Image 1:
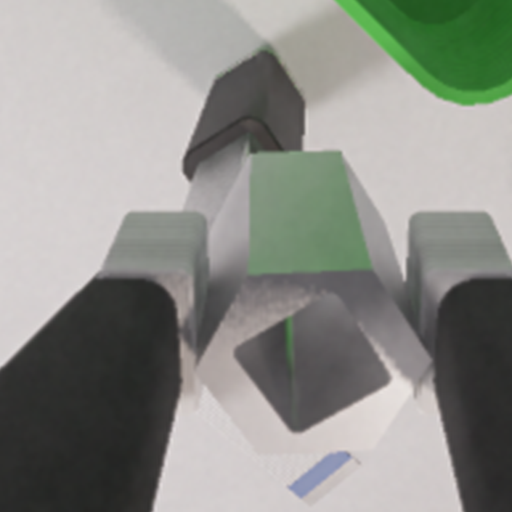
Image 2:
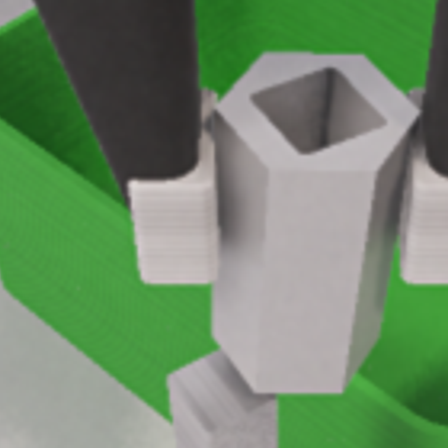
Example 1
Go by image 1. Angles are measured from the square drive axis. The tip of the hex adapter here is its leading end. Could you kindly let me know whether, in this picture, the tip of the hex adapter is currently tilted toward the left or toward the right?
The tip is tilted toward the left.
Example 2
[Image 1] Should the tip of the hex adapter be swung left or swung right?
It should be swung right.
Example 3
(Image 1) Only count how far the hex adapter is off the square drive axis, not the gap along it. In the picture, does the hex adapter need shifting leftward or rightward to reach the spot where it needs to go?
It needs shifting leftward.
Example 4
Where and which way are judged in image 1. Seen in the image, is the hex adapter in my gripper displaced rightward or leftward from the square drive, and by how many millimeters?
Rightward, 10.2 mm
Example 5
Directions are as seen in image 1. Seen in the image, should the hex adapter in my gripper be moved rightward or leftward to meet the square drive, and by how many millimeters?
Leftward, 10.2 mm
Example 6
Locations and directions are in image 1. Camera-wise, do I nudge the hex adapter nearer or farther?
farther
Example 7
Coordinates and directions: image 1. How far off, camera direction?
8.5 mm too close to the camera.
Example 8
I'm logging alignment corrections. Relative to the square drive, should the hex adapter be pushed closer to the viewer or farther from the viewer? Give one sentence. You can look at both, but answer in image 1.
It should be pushed farther from the viewer.
